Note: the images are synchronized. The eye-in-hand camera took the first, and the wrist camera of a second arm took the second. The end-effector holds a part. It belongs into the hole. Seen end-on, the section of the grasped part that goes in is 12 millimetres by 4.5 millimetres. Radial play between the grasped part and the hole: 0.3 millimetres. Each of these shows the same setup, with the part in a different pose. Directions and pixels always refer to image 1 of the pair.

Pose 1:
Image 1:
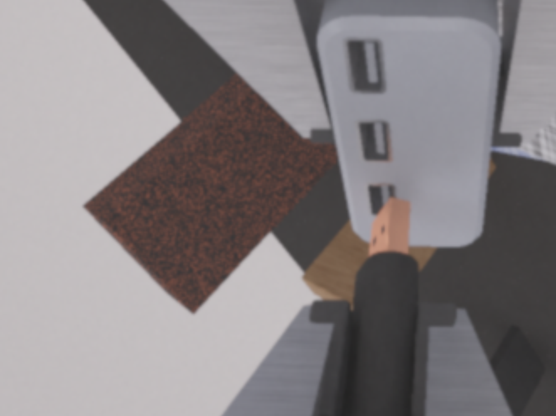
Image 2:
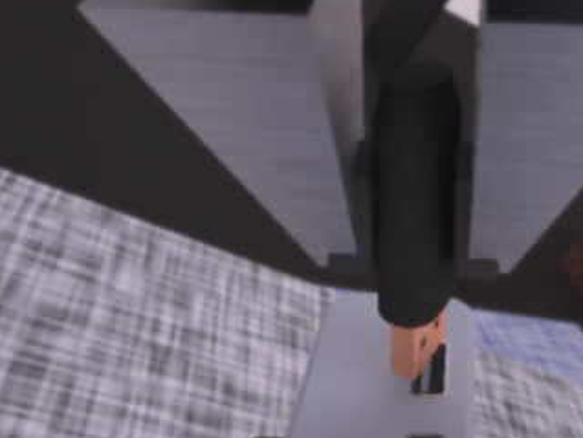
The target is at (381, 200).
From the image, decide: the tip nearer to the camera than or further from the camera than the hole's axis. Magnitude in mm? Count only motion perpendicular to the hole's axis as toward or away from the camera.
0.0 mm
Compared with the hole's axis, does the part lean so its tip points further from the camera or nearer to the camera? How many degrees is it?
0°
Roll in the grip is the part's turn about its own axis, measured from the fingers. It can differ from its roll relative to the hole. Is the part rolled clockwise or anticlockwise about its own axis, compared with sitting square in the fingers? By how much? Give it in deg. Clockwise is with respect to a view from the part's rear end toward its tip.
Clockwise, 22°
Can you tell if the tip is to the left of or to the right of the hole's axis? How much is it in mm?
Right, 2.3 mm
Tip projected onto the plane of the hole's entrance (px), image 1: (392, 201)

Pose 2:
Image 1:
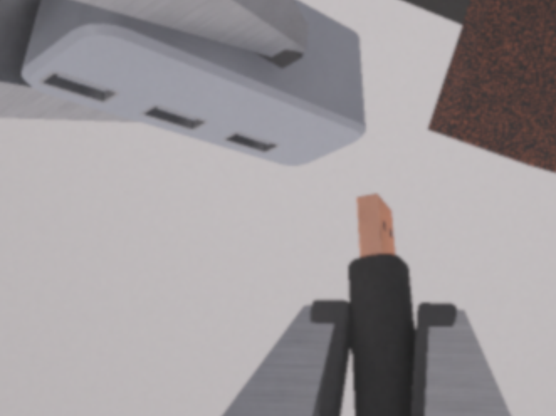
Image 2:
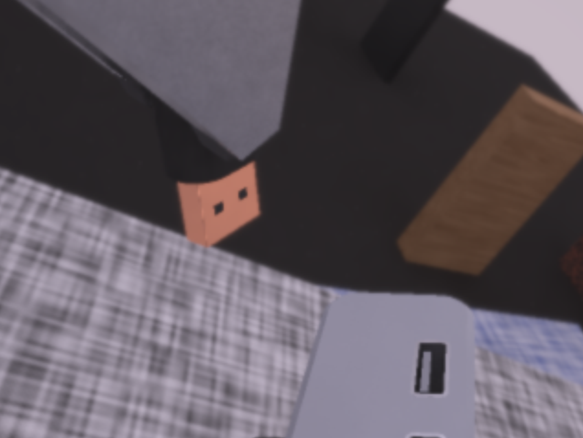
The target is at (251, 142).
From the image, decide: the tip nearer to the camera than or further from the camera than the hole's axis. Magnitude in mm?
Nearer, 22.3 mm
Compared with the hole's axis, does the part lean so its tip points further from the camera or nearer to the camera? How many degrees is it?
0°
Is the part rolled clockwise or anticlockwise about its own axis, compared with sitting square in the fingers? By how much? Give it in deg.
Anticlockwise, 10°
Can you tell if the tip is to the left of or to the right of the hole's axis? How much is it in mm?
Right, 26.7 mm
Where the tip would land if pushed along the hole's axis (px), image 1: (366, 95)

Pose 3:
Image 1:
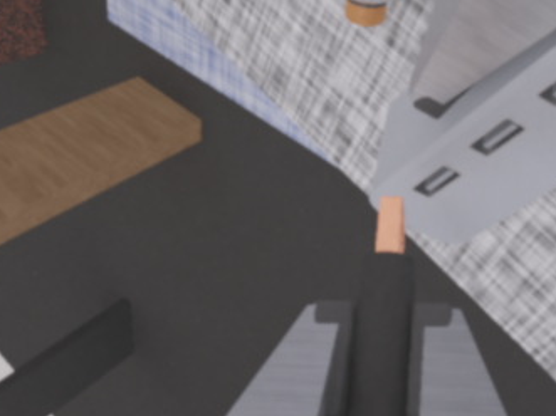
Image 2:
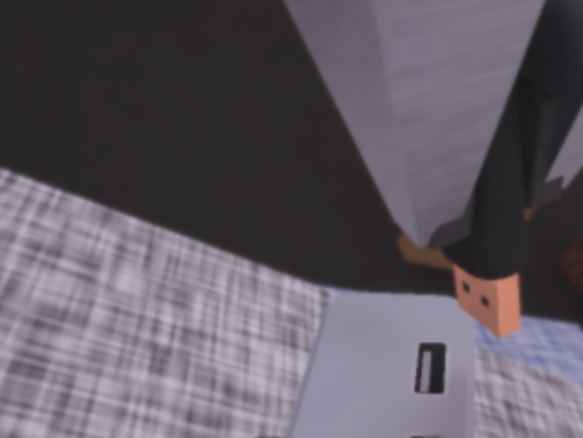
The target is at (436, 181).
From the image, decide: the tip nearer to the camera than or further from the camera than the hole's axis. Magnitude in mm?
Nearer, 4.6 mm
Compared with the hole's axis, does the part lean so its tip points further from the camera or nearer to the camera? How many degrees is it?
Nearer, 6°
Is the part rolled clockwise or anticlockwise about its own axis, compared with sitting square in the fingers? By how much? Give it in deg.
0°
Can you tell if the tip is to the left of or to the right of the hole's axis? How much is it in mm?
Left, 8.4 mm
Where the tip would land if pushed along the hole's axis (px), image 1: (400, 164)

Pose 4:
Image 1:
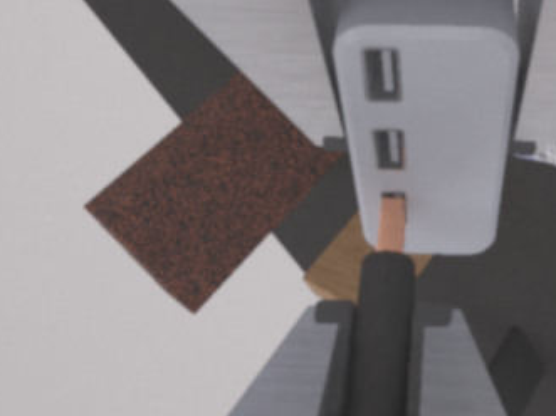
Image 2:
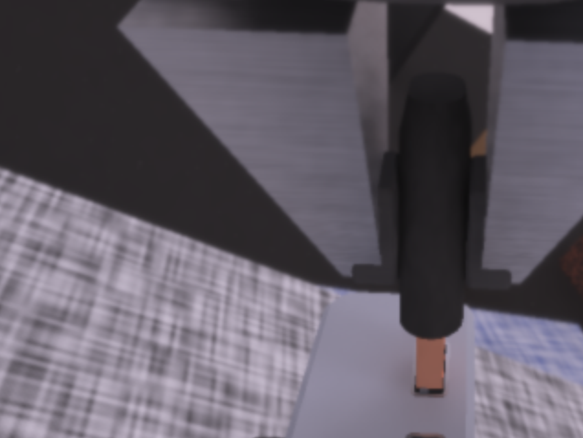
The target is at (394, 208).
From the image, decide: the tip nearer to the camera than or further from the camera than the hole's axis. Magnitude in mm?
0.0 mm
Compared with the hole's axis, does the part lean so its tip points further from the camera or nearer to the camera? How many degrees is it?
0°
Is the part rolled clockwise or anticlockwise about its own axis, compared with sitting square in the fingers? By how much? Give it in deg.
0°
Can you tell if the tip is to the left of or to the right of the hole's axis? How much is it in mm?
0.0 mm
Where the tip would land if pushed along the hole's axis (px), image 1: (394, 208)

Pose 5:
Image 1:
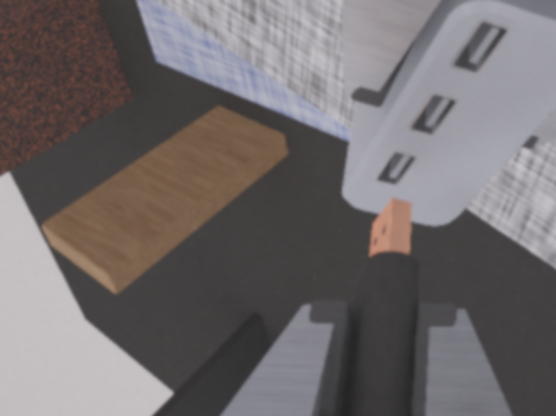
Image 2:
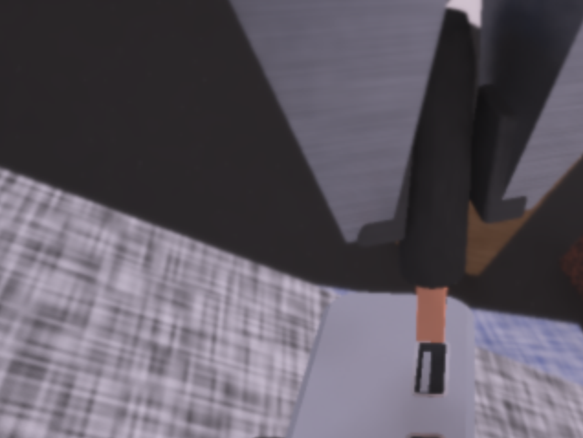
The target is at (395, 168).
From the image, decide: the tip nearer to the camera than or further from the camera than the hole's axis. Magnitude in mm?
0.0 mm
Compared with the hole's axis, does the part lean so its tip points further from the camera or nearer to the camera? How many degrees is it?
Further, 1°
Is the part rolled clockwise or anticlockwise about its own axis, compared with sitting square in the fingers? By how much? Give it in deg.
Clockwise, 23°
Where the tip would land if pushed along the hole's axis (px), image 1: (395, 168)

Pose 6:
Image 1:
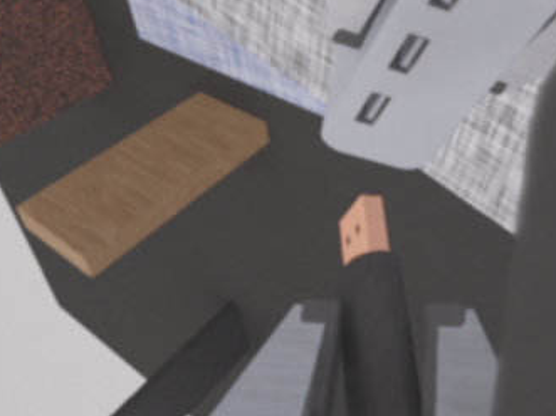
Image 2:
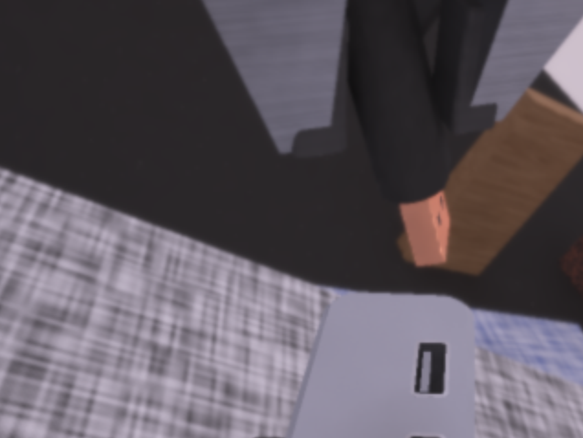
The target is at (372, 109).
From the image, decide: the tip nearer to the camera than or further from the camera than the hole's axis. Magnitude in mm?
0.0 mm
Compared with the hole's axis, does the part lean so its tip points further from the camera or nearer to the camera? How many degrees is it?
Nearer, 3°
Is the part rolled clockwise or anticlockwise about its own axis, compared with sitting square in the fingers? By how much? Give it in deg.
Clockwise, 27°
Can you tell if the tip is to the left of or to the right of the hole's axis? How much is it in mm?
0.0 mm
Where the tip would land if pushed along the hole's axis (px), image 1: (372, 109)
